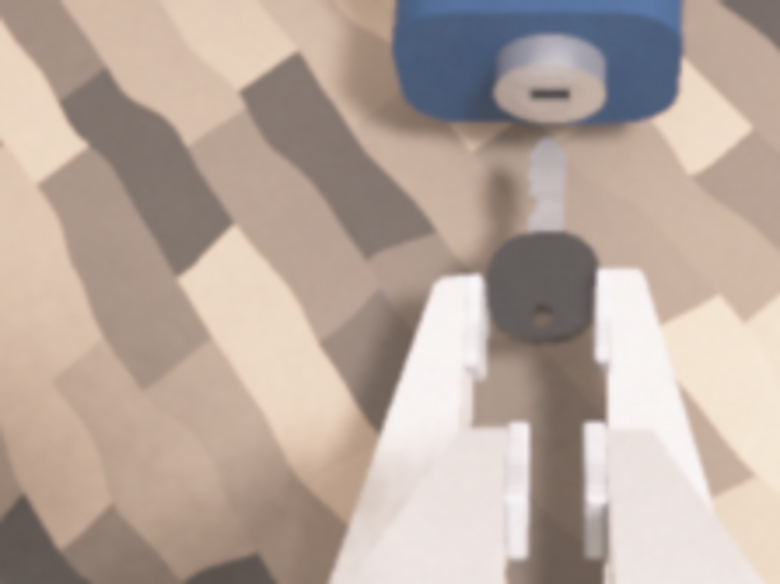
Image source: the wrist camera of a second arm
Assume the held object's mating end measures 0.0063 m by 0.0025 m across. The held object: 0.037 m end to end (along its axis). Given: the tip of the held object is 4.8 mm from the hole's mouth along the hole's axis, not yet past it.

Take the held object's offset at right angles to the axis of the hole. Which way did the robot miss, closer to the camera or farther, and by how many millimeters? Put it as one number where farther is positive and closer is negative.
+8.1 mm
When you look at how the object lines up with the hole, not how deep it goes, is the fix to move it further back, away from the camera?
No
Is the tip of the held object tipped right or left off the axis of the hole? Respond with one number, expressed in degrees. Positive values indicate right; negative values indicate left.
0
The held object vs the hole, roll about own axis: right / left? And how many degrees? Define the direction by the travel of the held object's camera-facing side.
Can't tell exactly from this view: probably between 15° left and 28° right. A closer look or another angle would help.
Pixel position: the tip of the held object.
[548, 142]
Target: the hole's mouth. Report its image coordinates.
[550, 94]
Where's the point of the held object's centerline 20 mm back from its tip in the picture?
[545, 245]
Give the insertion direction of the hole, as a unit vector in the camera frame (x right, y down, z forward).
[0.03, -0.90, 0.43]
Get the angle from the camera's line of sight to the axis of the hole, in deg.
58
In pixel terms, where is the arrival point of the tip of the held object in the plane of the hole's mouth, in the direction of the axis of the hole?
[549, 118]
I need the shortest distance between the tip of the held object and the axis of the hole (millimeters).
8.1
